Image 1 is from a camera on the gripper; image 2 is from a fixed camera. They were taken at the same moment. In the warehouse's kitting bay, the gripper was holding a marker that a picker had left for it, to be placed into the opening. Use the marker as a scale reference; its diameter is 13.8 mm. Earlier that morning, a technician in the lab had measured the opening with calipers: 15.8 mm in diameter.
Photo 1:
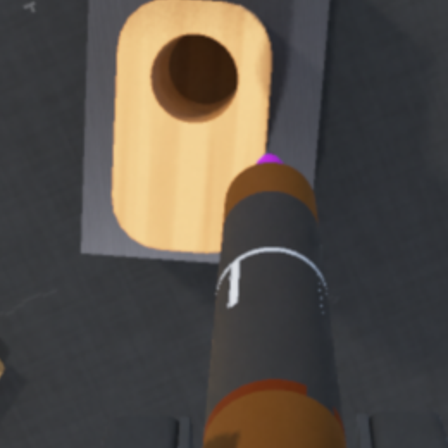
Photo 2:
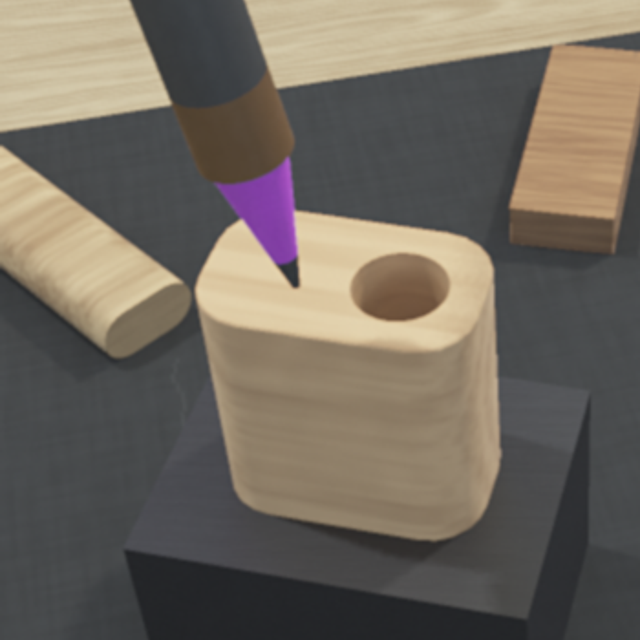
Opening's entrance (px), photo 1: [194, 78]
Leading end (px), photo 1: [268, 154]
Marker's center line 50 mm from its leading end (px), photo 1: [271, 270]
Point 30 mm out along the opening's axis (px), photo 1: [183, 90]
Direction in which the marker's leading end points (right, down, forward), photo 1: [-0.01, -0.44, 0.90]
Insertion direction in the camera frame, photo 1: [-0.01, -0.27, 0.96]
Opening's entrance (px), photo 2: [400, 286]
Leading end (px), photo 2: [296, 286]
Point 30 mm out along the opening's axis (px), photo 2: [386, 137]
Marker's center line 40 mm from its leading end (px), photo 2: [212, 65]
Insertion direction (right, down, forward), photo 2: [-0.01, 0.73, 0.68]
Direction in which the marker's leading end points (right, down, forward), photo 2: [0.16, 0.74, 0.66]
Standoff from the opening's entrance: 11 mm
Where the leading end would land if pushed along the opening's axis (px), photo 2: [303, 338]
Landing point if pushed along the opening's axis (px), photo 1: [268, 147]
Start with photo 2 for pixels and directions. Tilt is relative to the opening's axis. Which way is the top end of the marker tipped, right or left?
It's tipped left.
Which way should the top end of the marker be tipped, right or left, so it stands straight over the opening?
It should be tipped right.
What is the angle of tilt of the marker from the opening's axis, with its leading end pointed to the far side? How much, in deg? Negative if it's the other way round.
-3
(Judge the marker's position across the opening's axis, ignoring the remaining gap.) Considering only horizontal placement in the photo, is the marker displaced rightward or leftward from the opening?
It's displaced leftward.
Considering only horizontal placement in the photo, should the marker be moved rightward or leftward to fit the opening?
It should be moved rightward.
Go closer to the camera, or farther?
Farther.
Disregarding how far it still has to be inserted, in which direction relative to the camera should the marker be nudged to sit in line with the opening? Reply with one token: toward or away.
away
